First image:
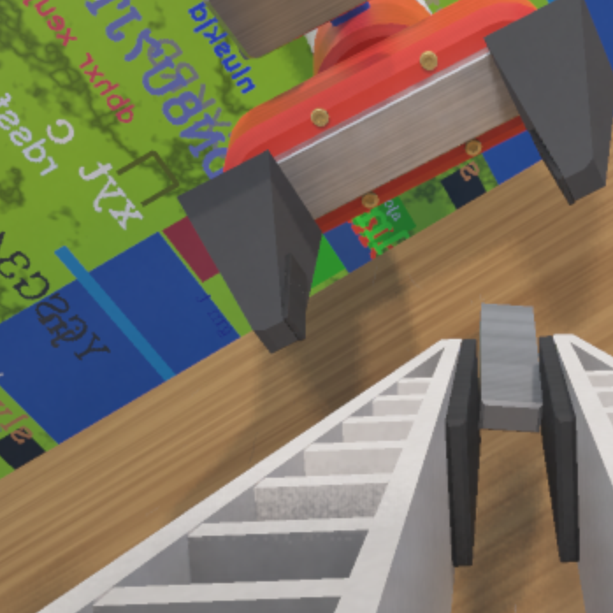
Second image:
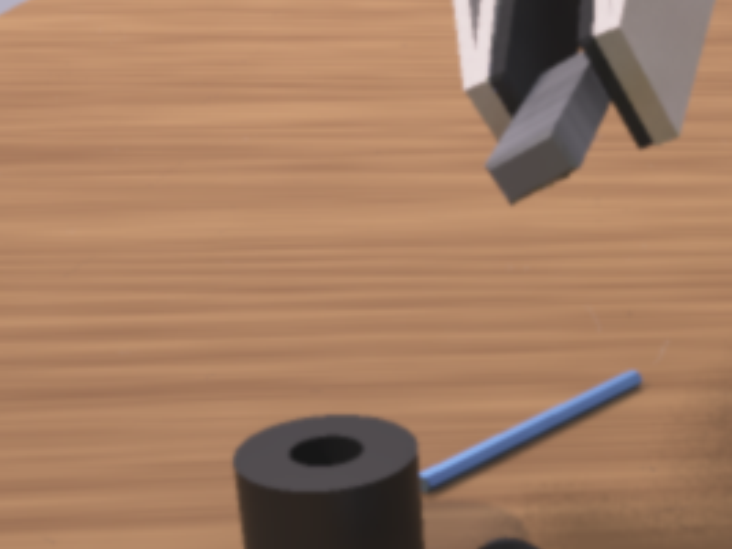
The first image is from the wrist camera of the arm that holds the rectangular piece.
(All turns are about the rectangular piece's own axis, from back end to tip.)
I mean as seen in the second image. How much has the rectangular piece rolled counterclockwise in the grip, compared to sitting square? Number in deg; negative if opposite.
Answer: +7
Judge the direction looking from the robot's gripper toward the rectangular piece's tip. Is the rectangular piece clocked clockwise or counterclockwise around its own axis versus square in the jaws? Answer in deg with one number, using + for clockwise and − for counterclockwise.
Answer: +7
